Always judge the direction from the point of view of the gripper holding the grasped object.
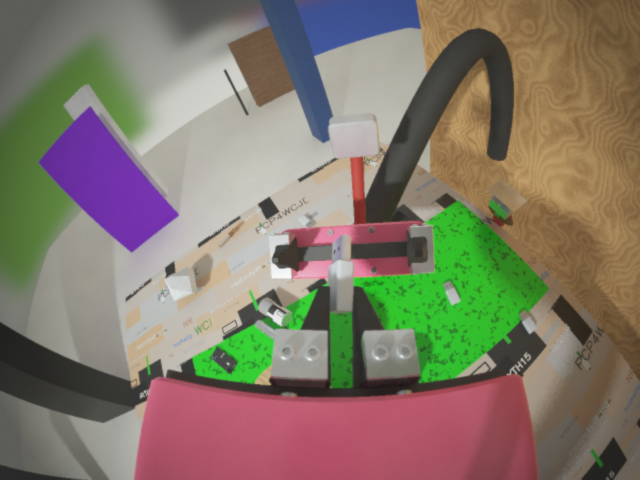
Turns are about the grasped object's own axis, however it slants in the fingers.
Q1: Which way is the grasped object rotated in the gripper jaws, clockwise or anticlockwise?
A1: Clockwise

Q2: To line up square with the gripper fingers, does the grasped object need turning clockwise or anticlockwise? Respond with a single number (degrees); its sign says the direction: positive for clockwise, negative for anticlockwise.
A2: -18
